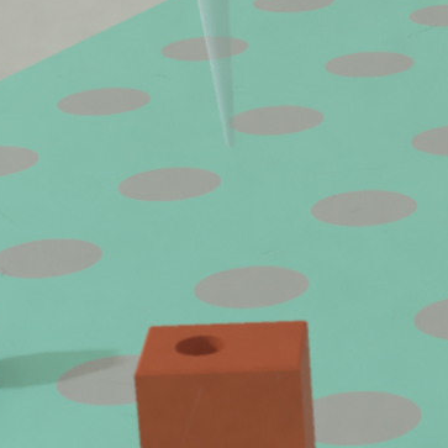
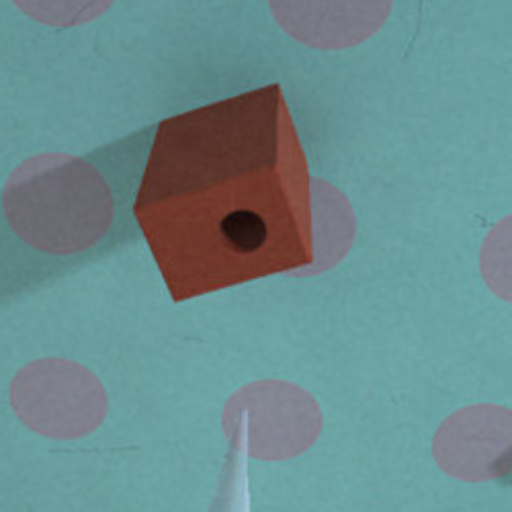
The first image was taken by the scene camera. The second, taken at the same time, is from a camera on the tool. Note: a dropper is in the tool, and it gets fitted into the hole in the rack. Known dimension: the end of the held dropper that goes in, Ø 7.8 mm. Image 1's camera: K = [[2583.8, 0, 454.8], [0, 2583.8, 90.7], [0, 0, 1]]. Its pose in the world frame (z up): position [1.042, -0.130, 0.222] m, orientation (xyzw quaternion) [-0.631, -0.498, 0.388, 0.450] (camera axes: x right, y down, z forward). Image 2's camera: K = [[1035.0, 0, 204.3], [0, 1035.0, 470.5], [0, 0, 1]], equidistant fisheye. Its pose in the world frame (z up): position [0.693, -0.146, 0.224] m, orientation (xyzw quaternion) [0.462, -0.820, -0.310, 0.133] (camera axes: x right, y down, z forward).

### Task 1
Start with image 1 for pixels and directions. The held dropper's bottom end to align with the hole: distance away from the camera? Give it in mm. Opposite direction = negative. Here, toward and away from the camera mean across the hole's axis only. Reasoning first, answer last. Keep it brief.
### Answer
Image 1: tip at (231, 145), hole at (200, 345)
Image 2: tip at (242, 412), hole at (242, 231)
Let g be the gap along the axis, d the offset away from image 1's camera, and s the offset to the right in image 1
s ≈ 7.9 mm
In image 1 it looks 34.8 mm out along the axis: 0.92 g + 0.38 d = 34.8
In image 2 it looks 30.9 mm out along the axis: 0.44 g + 0.77 d + 0.46 s = 30.9
Solving: g = 30.4 mm, d = 18.1 mm
Answer: -18.1
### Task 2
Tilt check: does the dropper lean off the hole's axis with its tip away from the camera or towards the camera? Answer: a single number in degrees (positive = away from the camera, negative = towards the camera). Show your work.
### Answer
Tip at (231, 145)
20 mm back along its center line: (218, 43)
If it were straight, that would be at (223, 37)
The difference has a component of 4.5 px towards the camera
At about 1.55 px/mm, that's 4.5 / 1.55 = 2.9 mm
Its back end leans asin(2.9 / 20) = 8° that way, so its tip points away from the camera
Answer: 8
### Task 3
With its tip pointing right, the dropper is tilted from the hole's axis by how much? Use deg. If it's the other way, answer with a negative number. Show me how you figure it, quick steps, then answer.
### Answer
Tip at (231, 145)
20 mm back along its center line: (218, 43)
If it were straight, that would be at (223, 37)
The difference has a component of 5.1 px left
At about 5.75 px/mm, that's 5.1 / 5.75 = 0.9 mm
Its back end leans asin(0.9 / 20) = 3° that way, so its tip points right
Answer: 3
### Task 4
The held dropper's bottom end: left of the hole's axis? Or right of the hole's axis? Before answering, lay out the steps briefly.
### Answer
Tip at (231, 145), hole at (200, 345)
Gap along the axis ≈ 30.1 mm
Pushed straight in, it lands at (242, 303)
Its miss has a component of 44.5 px right
Scale that way ≈ 5.67 px/mm
Offset = 44.5 / 5.67 = 7.8 mm
Answer: Right
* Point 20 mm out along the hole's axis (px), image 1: (192, 237)
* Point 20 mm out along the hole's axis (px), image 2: (238, 282)
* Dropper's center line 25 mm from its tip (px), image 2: (232, 488)
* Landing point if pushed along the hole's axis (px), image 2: (248, 322)
